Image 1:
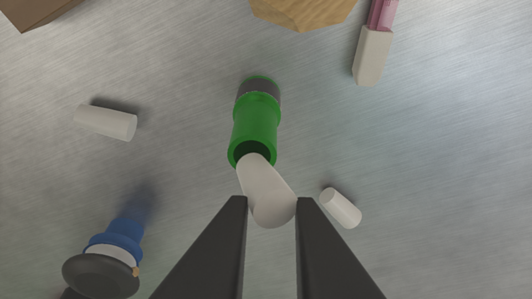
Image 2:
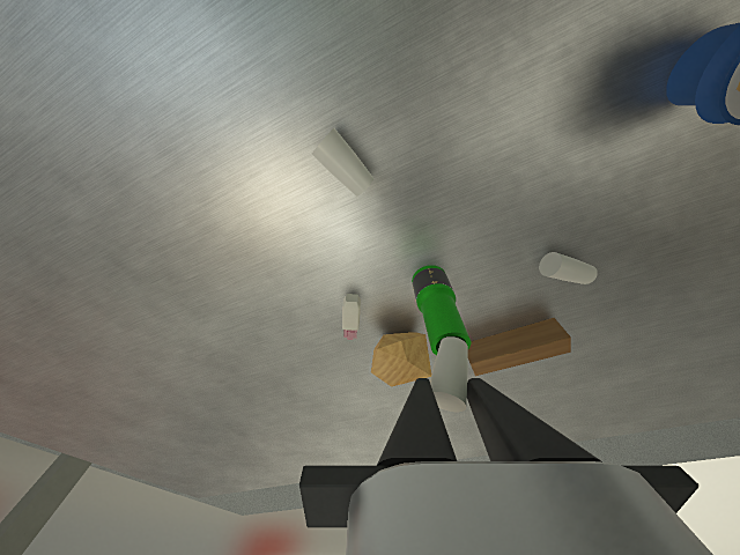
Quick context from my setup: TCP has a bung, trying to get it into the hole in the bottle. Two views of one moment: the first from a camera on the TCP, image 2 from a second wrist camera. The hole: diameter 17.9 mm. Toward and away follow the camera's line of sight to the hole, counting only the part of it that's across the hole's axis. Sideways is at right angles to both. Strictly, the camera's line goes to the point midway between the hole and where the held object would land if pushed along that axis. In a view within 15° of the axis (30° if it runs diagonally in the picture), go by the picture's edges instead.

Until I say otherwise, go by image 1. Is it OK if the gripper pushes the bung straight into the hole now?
No. Swing the bung's tail end 20 deg left and 9 deg away from the camera, pivoting on its leading end. Shift the bung 0.43 cm towards the camera. Then slide it straight in.
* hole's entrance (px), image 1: x=252, y=156
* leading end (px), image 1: x=251, y=166
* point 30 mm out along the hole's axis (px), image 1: x=246, y=200
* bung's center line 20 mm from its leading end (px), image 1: x=264, y=190
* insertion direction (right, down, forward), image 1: [0.03, -0.56, 0.83]
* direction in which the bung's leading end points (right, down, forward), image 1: [-0.33, -0.44, 0.84]
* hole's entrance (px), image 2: x=450, y=345
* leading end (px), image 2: x=453, y=345
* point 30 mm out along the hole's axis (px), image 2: x=466, y=394
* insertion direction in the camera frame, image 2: [0.00, -0.59, 0.81]
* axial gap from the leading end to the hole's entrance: 0.29 cm
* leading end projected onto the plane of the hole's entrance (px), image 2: x=452, y=341
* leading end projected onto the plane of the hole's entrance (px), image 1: x=251, y=163
